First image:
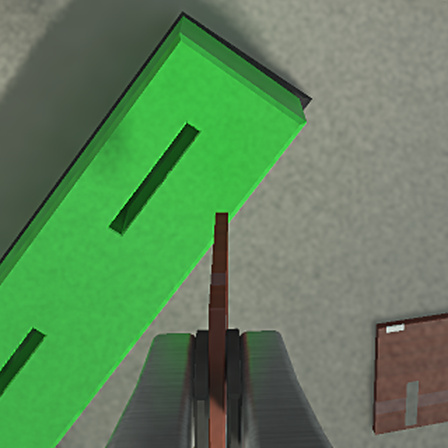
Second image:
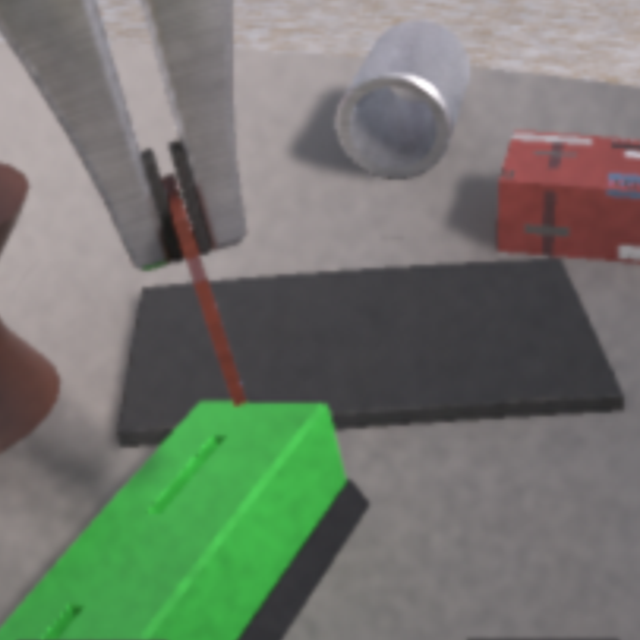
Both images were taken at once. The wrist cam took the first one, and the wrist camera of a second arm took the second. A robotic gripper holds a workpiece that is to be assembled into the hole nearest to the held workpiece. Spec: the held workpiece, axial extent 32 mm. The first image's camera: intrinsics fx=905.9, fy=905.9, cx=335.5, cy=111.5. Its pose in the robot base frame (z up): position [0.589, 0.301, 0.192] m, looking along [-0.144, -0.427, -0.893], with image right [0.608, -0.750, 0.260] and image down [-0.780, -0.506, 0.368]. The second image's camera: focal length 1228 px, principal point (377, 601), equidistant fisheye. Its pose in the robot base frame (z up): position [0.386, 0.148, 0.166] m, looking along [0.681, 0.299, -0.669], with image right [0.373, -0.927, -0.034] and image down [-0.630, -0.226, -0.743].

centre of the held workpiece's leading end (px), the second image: (231, 373)
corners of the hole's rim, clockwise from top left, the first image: (186, 122), (199, 131), (121, 235), (108, 227)
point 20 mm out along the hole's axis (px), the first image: (145, 222)
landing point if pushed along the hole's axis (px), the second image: (262, 479)
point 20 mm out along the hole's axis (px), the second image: (155, 375)

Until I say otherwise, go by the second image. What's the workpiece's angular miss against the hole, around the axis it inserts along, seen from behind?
35.7 degrees counterclockwise
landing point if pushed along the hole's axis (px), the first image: (221, 229)
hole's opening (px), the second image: (188, 472)
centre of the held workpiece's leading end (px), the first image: (221, 279)
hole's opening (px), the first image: (153, 179)
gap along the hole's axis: 20.8 mm

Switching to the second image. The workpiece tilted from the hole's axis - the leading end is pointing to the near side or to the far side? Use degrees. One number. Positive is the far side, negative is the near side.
0.6

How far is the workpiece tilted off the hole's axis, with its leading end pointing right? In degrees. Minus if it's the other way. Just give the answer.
1.4

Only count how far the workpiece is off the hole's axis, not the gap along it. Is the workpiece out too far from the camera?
No
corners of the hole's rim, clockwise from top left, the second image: (213, 435), (226, 435), (160, 513), (146, 512)
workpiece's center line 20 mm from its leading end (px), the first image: (218, 342)
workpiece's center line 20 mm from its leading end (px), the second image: (195, 264)
